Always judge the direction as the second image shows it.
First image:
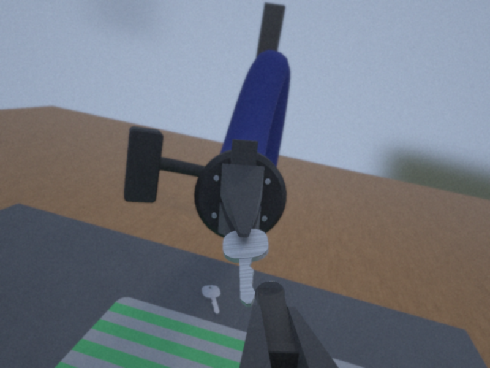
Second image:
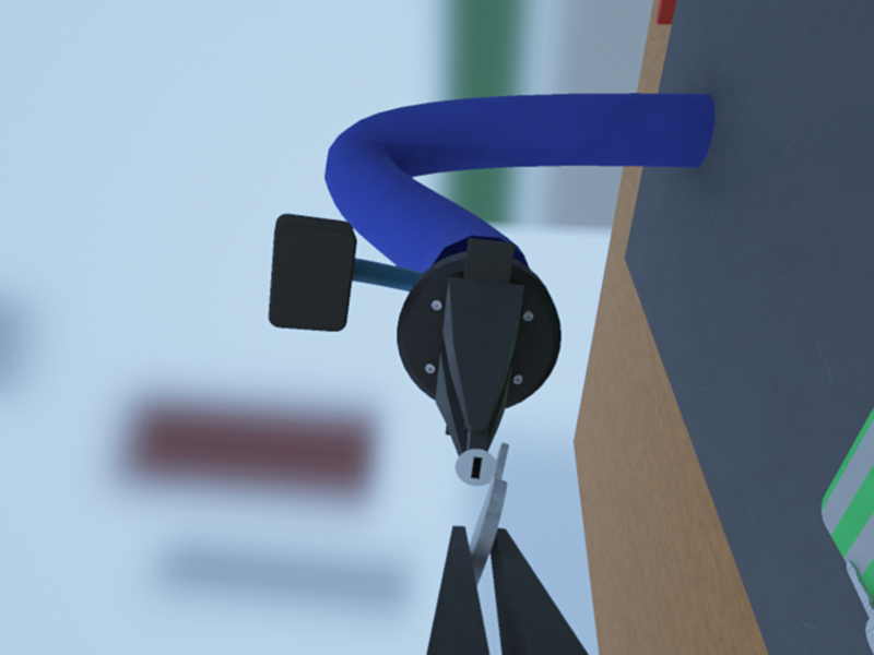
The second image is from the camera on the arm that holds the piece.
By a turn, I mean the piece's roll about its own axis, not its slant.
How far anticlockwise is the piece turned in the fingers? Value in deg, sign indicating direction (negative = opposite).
-10

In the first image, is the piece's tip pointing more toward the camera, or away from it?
toward
